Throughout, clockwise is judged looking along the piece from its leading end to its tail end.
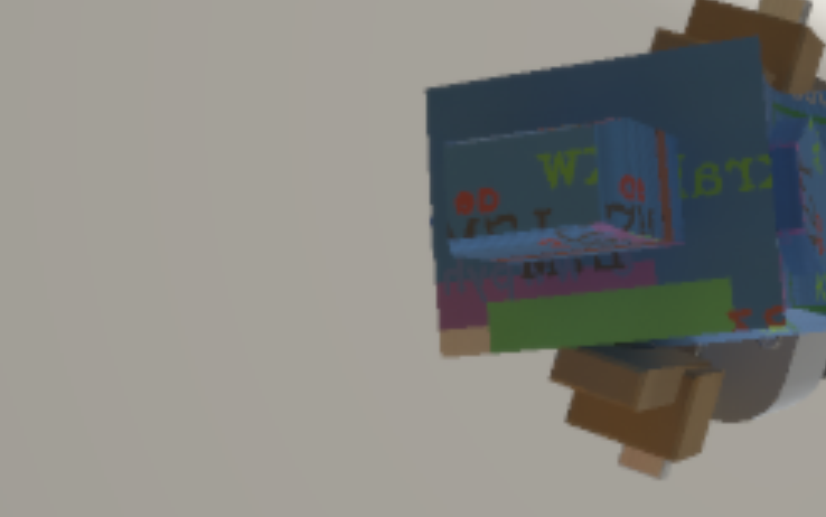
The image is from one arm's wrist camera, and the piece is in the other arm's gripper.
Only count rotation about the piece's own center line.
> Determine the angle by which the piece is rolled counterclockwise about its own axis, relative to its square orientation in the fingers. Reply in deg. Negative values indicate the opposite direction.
23
